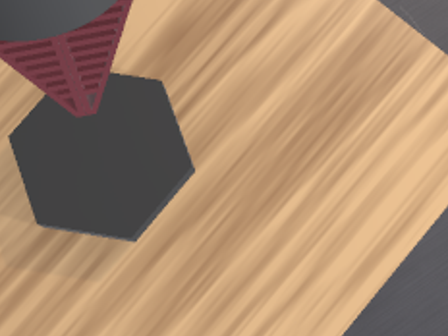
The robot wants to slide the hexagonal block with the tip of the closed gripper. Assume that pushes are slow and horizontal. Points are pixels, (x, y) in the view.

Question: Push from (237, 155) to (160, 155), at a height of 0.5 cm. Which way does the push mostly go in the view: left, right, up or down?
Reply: left

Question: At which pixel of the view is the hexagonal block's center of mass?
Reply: (102, 153)

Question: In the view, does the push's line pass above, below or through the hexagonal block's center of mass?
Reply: Through it

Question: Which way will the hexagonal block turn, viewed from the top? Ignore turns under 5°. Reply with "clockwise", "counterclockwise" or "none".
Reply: none
